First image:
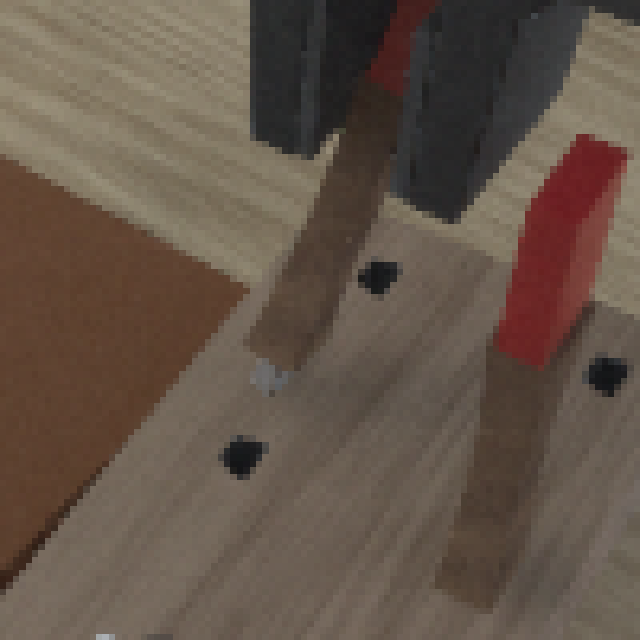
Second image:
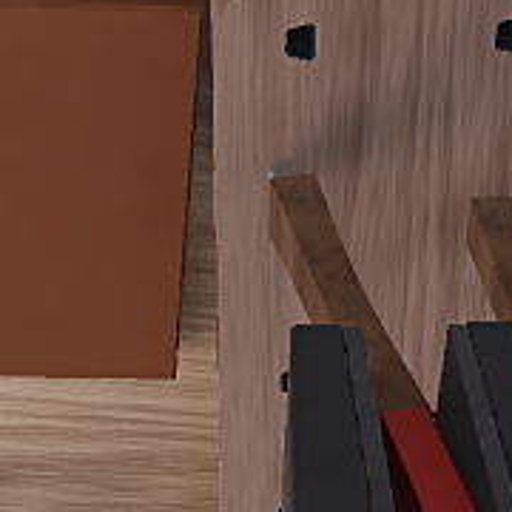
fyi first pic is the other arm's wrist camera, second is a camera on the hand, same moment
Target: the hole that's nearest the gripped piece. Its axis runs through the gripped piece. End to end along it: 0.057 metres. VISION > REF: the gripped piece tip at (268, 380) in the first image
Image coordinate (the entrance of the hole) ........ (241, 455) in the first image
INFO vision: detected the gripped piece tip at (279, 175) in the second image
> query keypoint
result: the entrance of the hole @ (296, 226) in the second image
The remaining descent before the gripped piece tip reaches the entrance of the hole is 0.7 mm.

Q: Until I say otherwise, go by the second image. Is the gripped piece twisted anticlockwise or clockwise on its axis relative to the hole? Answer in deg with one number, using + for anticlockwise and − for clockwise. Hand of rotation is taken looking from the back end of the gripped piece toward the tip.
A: -2
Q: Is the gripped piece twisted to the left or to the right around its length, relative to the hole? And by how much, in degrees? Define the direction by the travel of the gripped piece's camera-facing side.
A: Right, 2°
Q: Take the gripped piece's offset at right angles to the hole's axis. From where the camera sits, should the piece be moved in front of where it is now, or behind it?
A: behind
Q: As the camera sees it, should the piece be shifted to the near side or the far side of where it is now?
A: the far side
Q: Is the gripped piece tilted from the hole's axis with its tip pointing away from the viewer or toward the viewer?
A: Away
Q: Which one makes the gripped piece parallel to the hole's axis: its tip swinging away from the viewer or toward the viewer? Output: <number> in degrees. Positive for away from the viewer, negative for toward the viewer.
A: -9
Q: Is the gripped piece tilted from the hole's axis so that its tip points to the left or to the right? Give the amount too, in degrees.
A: Left, 11°
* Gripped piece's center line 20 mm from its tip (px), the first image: (331, 240)
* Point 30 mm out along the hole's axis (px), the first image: (260, 246)
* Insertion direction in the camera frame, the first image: [0.10, 0.67, 0.74]
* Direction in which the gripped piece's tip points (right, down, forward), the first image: [-0.15, 0.69, 0.71]
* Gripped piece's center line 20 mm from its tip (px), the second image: (327, 286)
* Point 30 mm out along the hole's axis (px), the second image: (327, 462)
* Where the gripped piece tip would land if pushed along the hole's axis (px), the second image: (279, 171)
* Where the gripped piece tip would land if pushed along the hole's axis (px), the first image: (267, 385)
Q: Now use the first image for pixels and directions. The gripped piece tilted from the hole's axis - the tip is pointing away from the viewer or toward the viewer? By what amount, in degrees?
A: Toward, 5°
